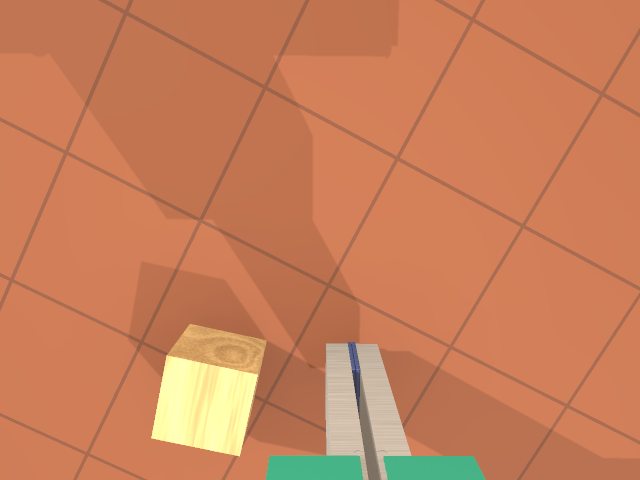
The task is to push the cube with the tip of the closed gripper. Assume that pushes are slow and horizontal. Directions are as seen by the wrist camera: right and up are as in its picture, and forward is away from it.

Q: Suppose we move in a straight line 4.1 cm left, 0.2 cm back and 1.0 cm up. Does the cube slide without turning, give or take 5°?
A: No.

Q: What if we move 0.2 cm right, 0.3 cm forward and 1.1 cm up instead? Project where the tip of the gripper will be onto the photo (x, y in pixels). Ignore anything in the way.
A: (356, 334)

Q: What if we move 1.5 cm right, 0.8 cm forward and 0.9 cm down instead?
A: (397, 393)
